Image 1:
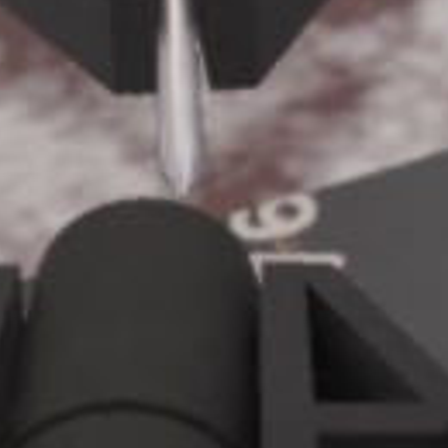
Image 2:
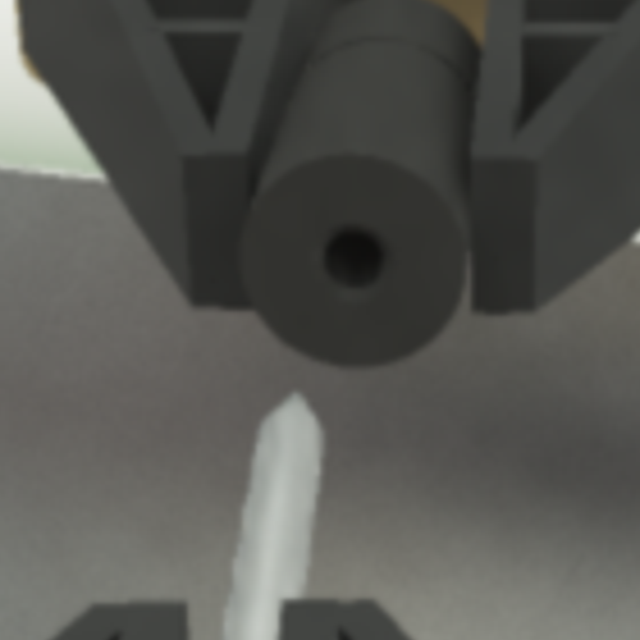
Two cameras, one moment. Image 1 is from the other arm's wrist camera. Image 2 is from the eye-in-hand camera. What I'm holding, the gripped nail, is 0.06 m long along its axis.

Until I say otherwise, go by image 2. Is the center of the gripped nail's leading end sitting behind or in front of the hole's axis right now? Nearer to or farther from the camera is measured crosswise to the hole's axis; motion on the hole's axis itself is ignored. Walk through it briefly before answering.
Image 2: tip at (297, 396), hole at (352, 263)
Image 1: tip at (182, 198), hole at (147, 298)
Let g be the gap along the axis, d the offset away from image 2's camera, and s the offset to the right in image 2
s ≈ -1.3 mm
In image 2 it looks 7.7 mm out along the axis: 0.39 g + 0.92 d + 0.01 s = 7.7
In image 1 it looks 7.1 mm out along the axis: 0.5 g - 0.8 d - 0.32 s = 7.1
Solving: g = 16.0 mm, d = 1.6 mm
Answer: behind
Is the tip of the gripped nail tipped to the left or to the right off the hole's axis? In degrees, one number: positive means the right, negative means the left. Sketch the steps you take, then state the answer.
Tip at (297, 396)
20 mm back along its center line: (269, 576)
If it were straight, that would be at (250, 576)
The difference has a component of 18.4 px to the right
At about 20.95 px/mm, that's 18.4 / 20.95 = 0.9 mm
Its rear end leans asin(0.9 / 20) = 3° that way, so its tip points to the left
Answer: -3
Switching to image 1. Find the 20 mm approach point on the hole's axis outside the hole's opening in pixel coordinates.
(161, 157)
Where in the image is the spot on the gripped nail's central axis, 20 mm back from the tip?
(178, 83)
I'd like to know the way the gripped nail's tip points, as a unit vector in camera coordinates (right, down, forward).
[0.05, 0.50, -0.86]
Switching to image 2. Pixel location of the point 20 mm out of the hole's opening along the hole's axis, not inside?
(318, 408)
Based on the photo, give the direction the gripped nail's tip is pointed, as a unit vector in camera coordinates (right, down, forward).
[0.03, -0.53, 0.85]
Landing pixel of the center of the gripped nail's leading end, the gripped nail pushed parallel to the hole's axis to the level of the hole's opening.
(326, 282)
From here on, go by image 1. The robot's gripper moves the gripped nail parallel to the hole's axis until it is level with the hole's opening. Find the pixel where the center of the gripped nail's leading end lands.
(174, 316)
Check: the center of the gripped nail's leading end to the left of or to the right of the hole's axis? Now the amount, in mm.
1.8 mm right
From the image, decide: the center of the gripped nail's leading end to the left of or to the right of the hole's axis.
right
